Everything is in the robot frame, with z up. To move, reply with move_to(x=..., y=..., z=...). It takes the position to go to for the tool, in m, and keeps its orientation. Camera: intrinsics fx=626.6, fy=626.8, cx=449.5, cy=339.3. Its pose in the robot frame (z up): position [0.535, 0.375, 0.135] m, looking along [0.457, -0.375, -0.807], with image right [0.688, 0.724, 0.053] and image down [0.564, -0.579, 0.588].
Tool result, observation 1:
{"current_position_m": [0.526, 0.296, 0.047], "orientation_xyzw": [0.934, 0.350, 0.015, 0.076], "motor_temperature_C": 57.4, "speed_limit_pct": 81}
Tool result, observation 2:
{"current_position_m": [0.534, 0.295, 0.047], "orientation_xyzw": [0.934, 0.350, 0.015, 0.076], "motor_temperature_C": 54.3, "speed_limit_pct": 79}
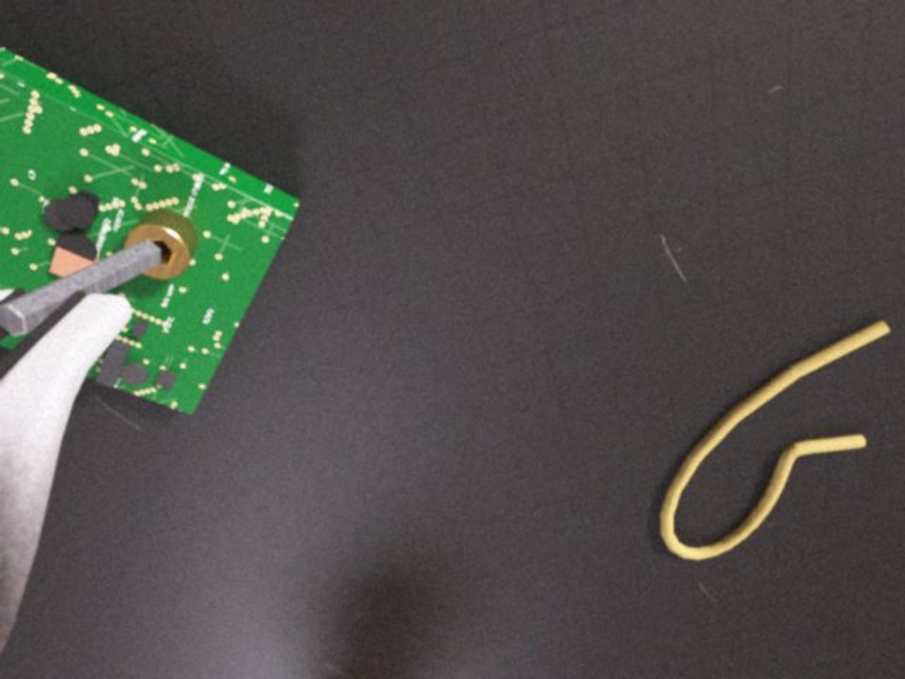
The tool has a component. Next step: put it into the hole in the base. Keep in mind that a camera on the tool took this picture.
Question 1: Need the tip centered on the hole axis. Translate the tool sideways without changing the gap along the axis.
move_to(x=0.535, y=0.291, z=0.047)

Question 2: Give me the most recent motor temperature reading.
54.3 C

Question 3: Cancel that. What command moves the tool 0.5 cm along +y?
move_to(x=0.534, y=0.300, z=0.047)
